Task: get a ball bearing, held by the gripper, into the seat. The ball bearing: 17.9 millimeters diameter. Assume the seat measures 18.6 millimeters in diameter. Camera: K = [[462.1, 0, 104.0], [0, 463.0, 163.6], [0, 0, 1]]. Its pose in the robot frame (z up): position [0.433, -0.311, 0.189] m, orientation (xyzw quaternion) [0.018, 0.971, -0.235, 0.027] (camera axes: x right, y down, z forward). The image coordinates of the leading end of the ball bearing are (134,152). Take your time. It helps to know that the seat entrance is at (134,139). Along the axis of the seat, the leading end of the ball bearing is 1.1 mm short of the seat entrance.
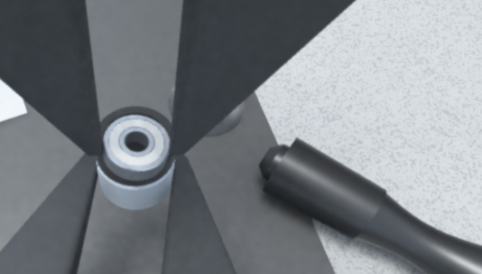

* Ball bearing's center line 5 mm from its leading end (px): (136,142)
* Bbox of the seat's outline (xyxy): [102, 113, 167, 167]
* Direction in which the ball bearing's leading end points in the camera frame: [-0.04, 0.51, 0.86]
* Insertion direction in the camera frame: [0.07, 0.51, 0.86]
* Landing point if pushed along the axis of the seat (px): (134,154)
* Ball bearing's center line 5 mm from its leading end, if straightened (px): (134,142)

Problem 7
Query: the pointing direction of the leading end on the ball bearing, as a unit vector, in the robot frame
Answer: [0.10, 0.06, -0.99]

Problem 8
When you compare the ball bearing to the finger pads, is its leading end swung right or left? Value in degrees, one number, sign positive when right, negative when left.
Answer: -6

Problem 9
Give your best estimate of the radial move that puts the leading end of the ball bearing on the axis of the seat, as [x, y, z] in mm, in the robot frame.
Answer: [-0.3, -5.0, -0.3]

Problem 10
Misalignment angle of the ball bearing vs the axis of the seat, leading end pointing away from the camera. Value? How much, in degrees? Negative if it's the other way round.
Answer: 0

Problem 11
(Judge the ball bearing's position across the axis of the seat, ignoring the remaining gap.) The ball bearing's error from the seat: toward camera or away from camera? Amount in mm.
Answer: Toward camera, 5.0 mm.

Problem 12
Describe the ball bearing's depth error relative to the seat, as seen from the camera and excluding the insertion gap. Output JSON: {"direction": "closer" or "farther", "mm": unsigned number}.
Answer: {"direction": "closer", "mm": 5.0}
